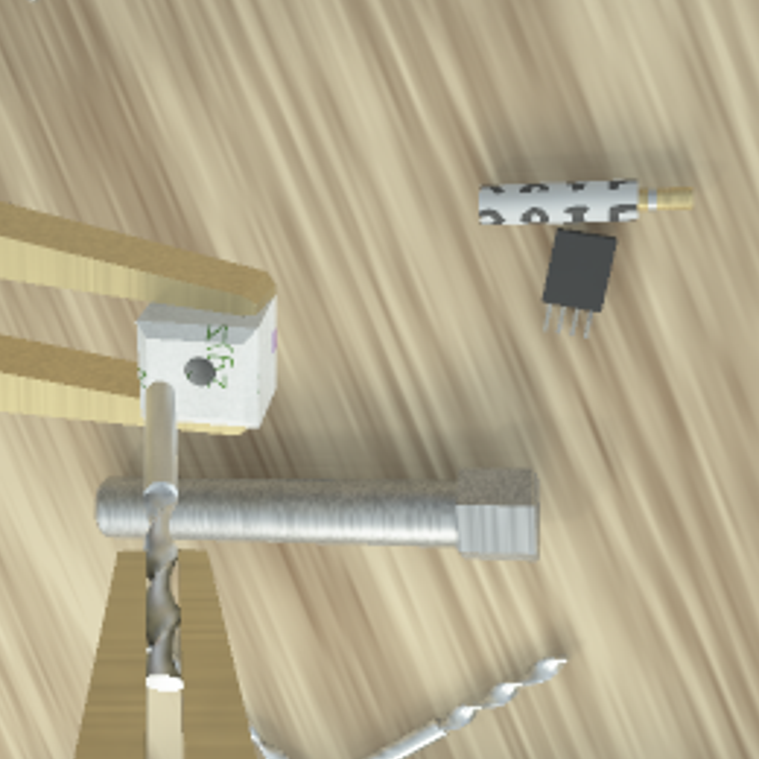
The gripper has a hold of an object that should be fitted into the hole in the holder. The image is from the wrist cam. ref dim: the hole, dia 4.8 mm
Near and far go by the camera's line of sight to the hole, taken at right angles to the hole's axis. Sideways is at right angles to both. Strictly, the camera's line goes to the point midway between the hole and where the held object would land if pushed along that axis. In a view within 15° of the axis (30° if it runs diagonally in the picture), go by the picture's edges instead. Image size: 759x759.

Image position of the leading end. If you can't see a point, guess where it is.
[160, 392]
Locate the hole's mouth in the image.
[199, 371]
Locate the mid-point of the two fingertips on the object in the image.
[162, 581]
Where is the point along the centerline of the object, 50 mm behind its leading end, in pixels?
[162, 632]
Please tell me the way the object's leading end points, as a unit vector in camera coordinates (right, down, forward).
[0.02, -0.45, 0.89]
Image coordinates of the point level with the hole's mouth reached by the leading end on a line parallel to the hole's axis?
[179, 361]
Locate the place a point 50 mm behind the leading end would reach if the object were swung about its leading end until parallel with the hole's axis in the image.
[35, 595]
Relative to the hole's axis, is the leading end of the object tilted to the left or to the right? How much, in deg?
Left, 15 deg
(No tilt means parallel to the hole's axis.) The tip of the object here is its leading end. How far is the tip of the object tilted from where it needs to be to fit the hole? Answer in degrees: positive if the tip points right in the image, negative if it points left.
-15°
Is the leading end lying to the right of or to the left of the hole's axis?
Left
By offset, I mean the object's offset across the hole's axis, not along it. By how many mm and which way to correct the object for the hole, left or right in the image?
3.4 mm right
